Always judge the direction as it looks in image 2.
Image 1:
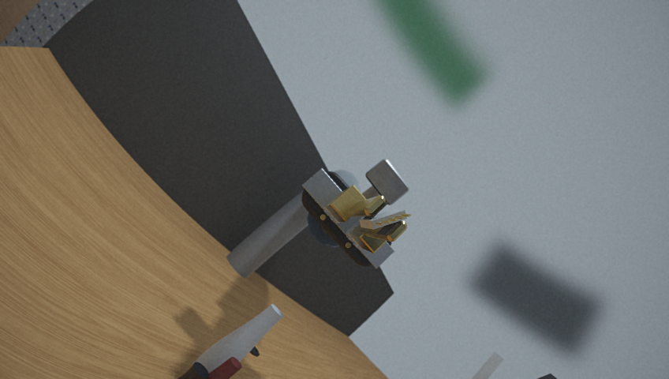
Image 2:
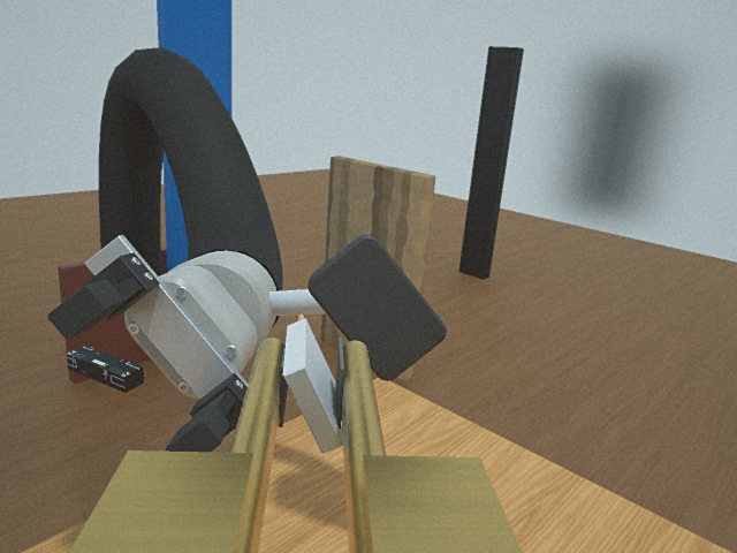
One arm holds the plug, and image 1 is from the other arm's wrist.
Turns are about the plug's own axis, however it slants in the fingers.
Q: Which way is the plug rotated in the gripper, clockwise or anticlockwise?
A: anticlockwise
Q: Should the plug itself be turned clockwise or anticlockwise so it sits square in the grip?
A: clockwise
